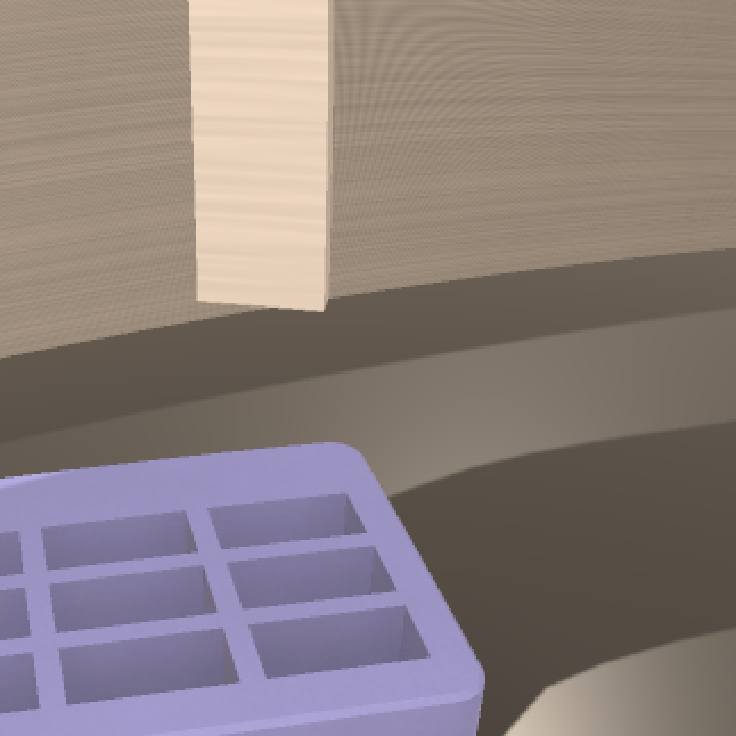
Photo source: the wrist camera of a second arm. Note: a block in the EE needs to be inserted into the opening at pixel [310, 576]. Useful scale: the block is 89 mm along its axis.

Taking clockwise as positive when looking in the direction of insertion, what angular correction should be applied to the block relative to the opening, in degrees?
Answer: -24°

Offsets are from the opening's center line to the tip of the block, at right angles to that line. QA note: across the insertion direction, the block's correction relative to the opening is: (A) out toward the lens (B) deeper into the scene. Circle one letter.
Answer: B

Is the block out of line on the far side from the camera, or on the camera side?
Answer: On the camera side, 2 mm.

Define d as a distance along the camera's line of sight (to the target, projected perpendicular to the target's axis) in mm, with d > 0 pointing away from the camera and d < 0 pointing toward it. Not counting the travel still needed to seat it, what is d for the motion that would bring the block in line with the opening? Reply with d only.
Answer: 2

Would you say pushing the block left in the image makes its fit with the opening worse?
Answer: Yes
